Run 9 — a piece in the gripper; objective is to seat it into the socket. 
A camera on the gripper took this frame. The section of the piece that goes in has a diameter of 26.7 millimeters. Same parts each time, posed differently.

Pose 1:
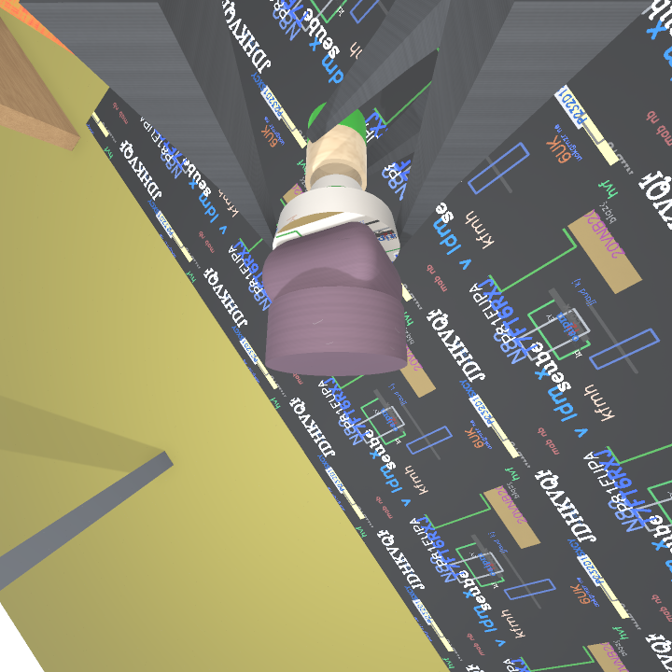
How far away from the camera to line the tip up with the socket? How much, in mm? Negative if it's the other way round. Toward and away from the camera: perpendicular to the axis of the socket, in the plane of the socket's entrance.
6.3

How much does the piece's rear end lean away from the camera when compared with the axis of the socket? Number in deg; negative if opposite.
0
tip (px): (336, 194)

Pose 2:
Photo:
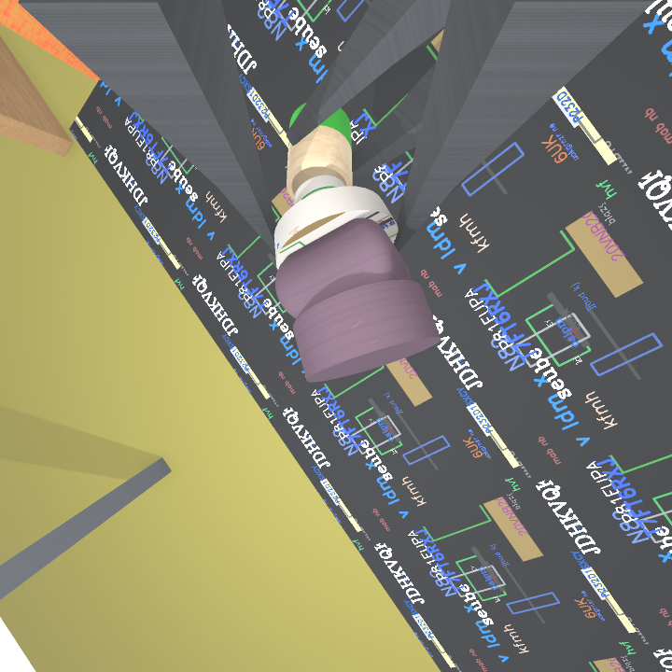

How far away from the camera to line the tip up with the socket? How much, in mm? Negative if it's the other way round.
-0.3

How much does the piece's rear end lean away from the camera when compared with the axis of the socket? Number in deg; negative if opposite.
0
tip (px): (319, 195)

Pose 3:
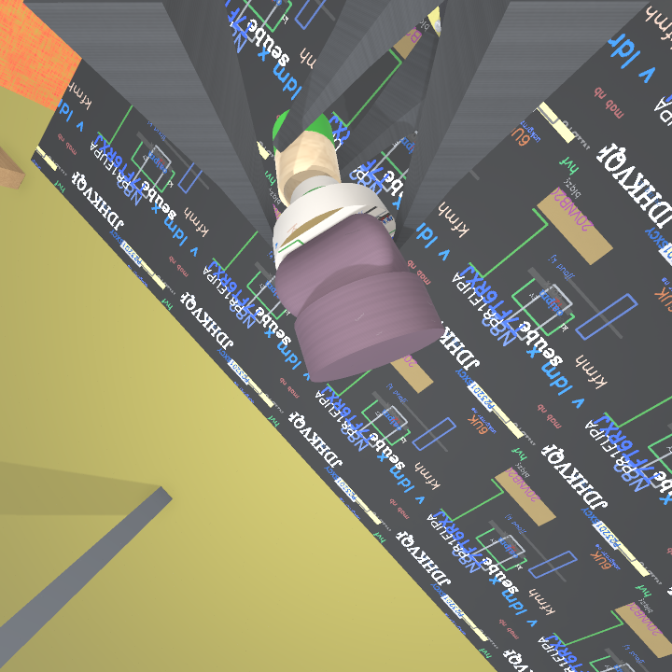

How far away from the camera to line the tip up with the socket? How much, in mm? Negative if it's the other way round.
2.8

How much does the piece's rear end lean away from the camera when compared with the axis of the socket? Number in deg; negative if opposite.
0
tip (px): (315, 196)

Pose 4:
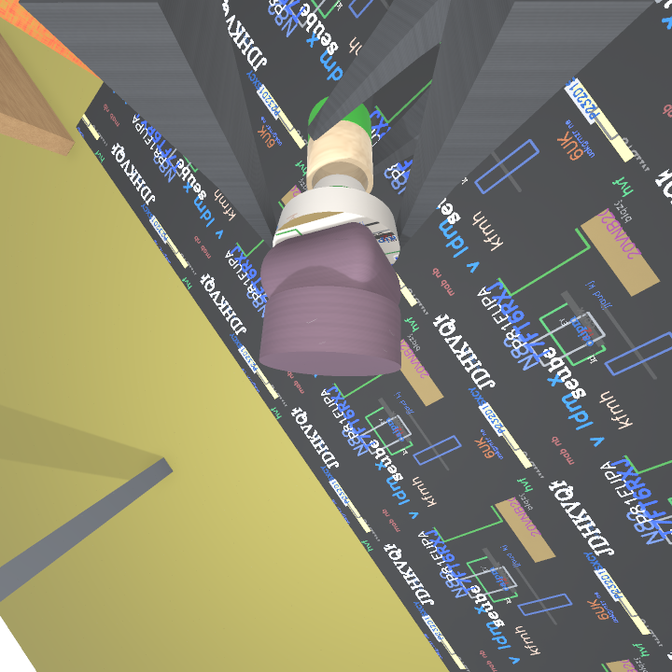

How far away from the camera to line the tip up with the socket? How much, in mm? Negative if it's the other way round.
-3.3

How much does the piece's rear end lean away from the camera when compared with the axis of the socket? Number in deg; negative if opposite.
0
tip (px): (339, 194)

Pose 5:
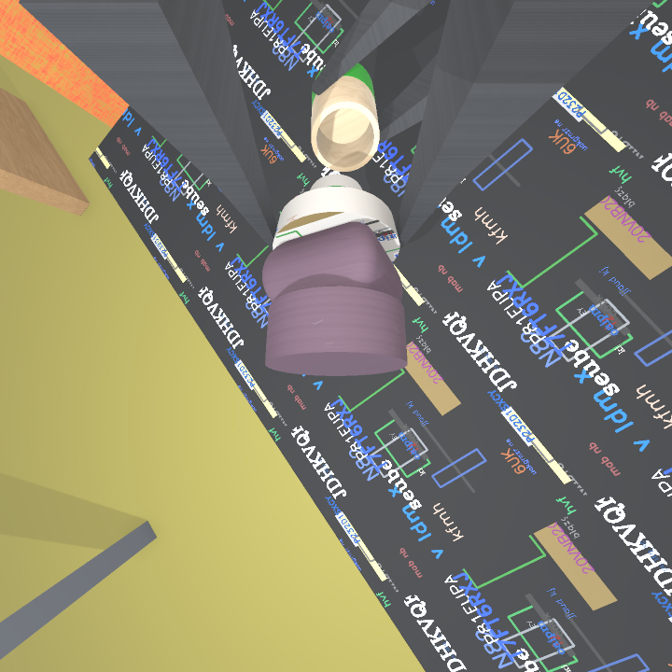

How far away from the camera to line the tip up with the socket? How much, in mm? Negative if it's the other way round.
-14.8

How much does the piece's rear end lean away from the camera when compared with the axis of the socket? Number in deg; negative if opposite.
10
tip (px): (336, 194)

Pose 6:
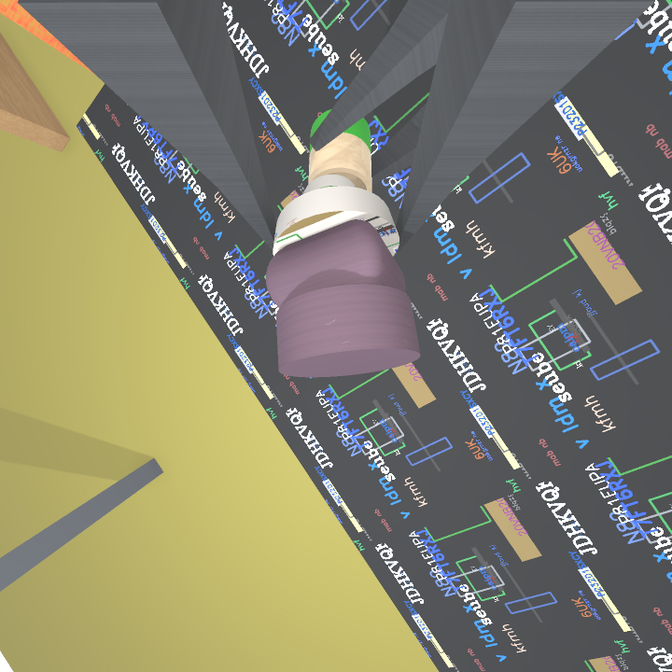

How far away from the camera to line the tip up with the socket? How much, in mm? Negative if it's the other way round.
3.0

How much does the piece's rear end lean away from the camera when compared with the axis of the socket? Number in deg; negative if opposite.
0
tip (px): (329, 194)

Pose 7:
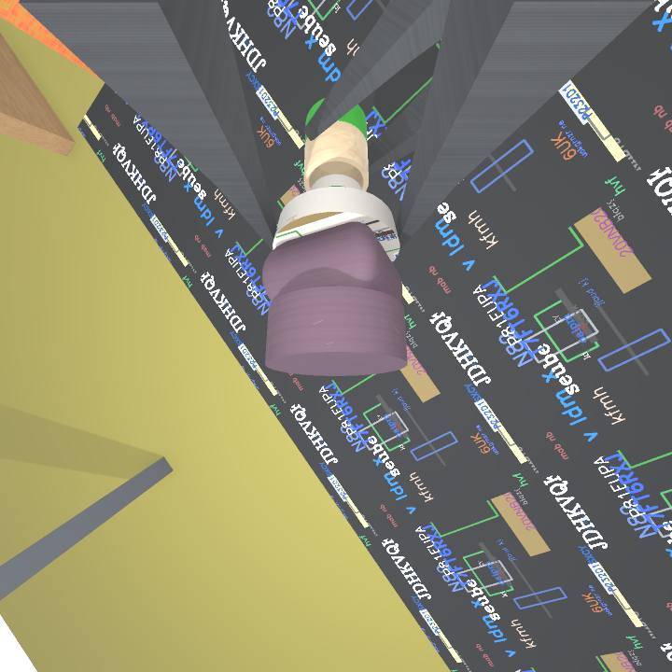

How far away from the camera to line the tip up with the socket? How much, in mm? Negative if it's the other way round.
0.0

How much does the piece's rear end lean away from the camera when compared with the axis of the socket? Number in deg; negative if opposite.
0
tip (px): (336, 194)

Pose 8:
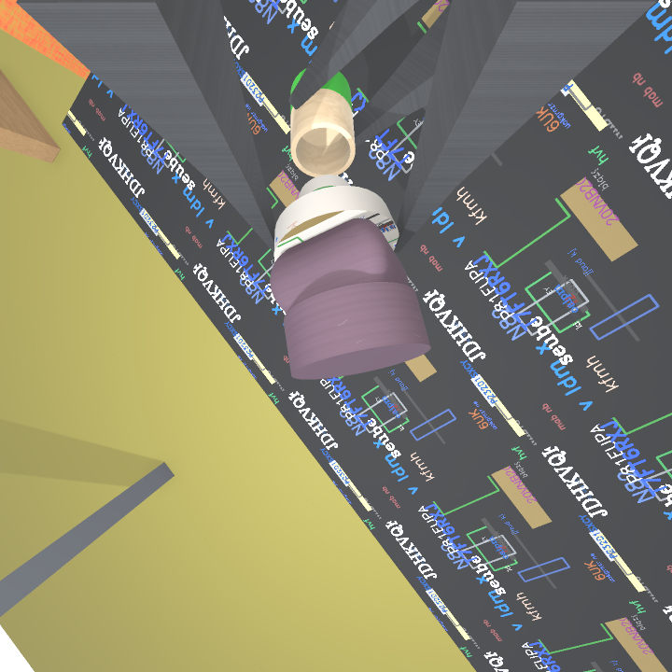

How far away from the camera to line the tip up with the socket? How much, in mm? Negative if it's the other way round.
-3.2

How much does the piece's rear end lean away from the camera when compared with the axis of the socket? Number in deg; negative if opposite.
0
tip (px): (324, 195)
